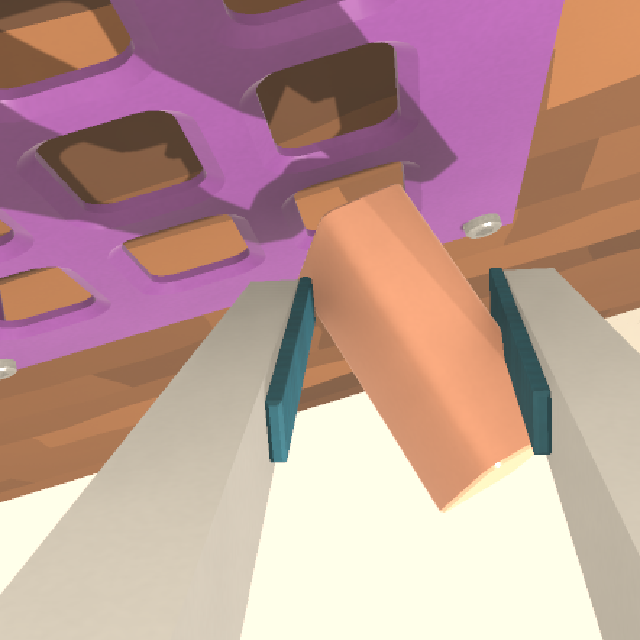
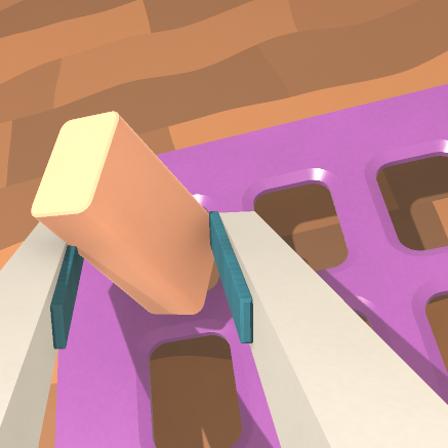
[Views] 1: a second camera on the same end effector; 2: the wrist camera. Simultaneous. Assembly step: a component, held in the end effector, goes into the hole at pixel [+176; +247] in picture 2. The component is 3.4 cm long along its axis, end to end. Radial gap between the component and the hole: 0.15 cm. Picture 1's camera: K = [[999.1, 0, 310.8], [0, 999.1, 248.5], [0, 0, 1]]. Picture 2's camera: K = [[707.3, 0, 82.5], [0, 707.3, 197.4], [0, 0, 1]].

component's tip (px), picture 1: (345, 233)
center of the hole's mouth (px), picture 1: (355, 209)
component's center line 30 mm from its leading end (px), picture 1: (481, 440)
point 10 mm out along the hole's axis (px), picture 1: (376, 276)
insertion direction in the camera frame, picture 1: [-0.26, -0.91, 0.33]
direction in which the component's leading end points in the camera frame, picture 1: [-0.51, -0.79, 0.34]
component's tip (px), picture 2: (184, 268)
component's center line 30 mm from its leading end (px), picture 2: (89, 177)
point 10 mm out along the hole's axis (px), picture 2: (163, 216)
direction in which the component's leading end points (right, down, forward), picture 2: [0.58, 0.53, 0.62]
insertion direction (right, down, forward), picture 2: [0.34, 0.63, 0.70]
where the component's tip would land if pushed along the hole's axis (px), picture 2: (193, 288)
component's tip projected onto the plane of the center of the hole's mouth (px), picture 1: (331, 187)

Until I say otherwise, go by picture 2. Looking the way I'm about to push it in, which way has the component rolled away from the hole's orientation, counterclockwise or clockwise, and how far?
Clockwise, 21°.

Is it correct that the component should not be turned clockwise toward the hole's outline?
Yes

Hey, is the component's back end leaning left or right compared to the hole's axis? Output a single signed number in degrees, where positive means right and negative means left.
-15

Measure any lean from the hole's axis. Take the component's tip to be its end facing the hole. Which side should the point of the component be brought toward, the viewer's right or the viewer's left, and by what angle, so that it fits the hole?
The viewer's left, 15°

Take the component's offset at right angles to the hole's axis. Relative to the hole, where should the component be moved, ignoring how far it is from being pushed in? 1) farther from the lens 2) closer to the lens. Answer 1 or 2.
1

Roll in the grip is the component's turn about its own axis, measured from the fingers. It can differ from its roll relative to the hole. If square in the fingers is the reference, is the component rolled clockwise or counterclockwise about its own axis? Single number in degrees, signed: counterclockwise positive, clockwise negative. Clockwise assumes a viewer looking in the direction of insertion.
-19
